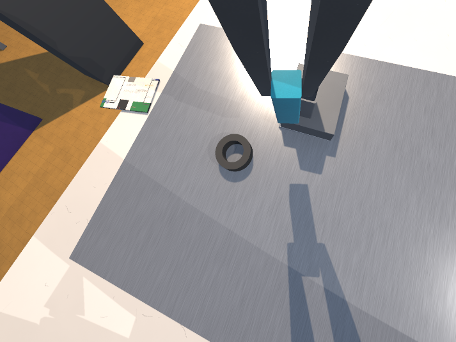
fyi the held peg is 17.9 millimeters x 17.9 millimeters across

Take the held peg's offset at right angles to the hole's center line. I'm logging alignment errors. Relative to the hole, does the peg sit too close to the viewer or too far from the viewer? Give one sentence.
It sits too close to the viewer.
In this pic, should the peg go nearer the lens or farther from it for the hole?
Farther
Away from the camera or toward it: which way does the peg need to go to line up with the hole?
away
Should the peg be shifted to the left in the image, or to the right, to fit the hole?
It should be shifted to the right.
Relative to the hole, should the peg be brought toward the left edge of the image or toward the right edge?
It should be brought toward the right edge.
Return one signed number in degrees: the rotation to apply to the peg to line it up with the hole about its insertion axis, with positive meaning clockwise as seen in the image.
15.0
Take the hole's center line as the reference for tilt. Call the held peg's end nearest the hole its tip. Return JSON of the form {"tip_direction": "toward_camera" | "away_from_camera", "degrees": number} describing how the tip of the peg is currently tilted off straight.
{"tip_direction": "away_from_camera", "degrees": 5.6}
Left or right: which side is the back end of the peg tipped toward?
Left
